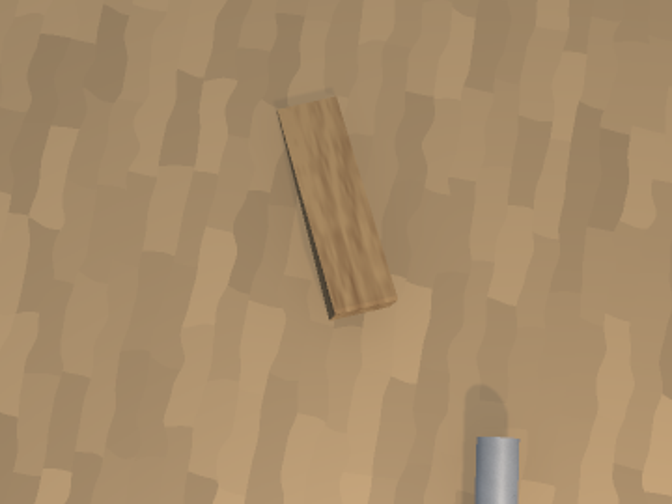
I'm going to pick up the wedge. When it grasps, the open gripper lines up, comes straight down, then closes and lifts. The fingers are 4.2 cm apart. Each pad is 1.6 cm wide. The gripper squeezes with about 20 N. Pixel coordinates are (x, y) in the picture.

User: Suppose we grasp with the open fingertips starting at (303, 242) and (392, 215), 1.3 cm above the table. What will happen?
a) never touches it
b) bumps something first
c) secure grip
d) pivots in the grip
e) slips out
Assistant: c
